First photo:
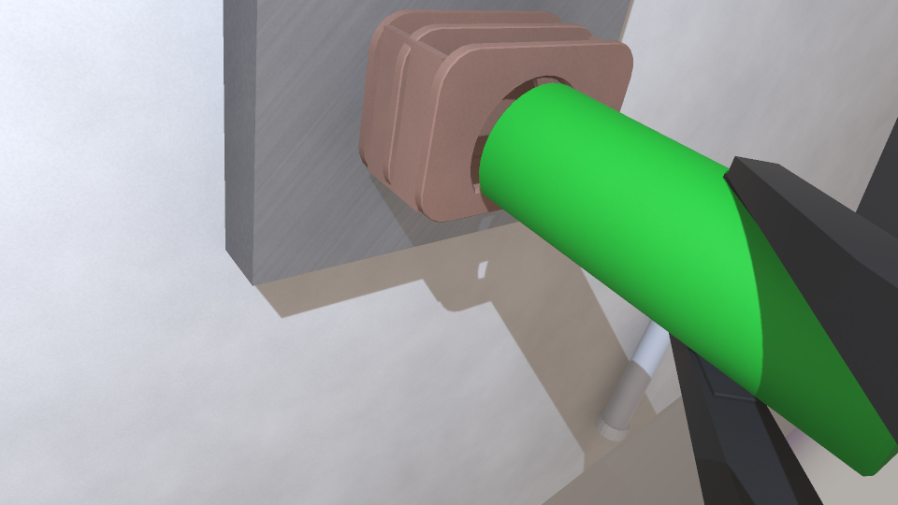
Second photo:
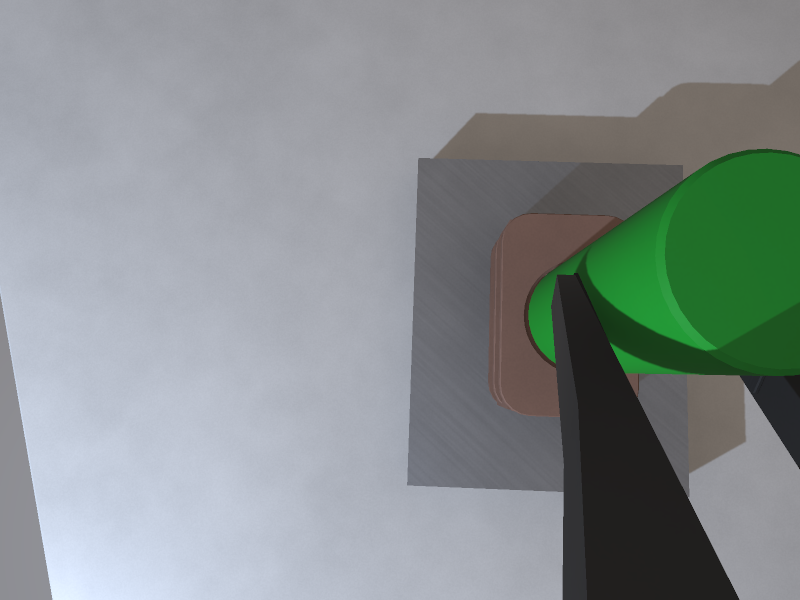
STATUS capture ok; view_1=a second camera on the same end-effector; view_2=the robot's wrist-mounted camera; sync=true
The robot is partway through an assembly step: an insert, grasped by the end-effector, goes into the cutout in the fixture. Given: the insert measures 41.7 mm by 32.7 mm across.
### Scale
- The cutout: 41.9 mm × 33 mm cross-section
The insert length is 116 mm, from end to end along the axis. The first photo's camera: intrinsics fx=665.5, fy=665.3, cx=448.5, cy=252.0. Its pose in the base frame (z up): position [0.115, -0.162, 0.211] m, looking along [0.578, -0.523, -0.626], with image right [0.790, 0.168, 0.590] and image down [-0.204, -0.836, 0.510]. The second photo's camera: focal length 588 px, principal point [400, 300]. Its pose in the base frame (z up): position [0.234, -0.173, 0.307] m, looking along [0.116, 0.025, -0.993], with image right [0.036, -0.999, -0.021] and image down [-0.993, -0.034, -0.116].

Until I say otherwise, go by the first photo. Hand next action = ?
It's lined up and straight, so slide it straight in.

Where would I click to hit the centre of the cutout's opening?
[528, 146]

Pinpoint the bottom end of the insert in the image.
[531, 148]

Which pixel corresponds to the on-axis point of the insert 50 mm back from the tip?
[663, 231]

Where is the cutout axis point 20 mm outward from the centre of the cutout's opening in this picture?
[575, 175]

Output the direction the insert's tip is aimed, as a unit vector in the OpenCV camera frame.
[-0.59, -0.52, 0.62]

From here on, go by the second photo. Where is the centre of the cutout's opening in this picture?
[582, 316]

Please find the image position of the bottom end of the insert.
[583, 316]

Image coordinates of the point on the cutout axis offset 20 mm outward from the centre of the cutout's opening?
[598, 311]

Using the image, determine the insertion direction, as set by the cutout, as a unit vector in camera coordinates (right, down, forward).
[0.02, 0.12, 0.99]

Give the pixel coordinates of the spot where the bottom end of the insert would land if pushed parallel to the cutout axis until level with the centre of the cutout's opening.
[582, 316]

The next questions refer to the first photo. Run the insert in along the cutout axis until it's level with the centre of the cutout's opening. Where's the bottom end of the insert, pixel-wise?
[528, 146]
